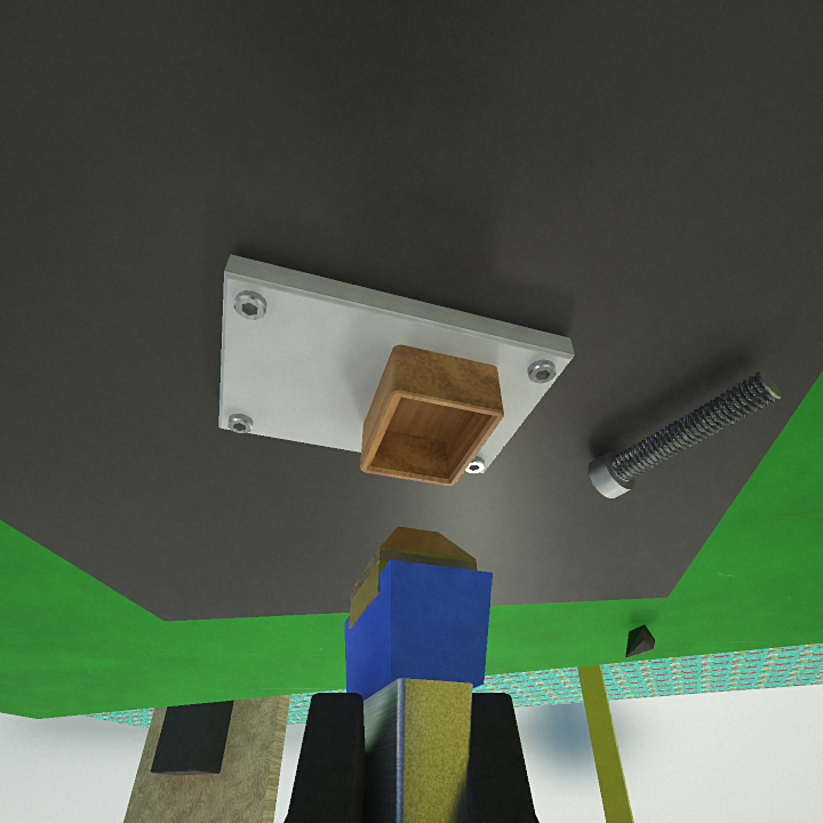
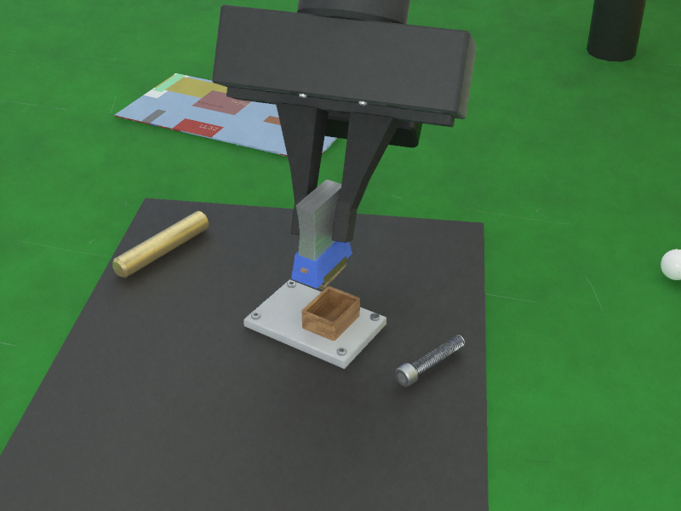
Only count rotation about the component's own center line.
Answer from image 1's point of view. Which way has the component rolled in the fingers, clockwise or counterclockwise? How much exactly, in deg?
Clockwise, 17°
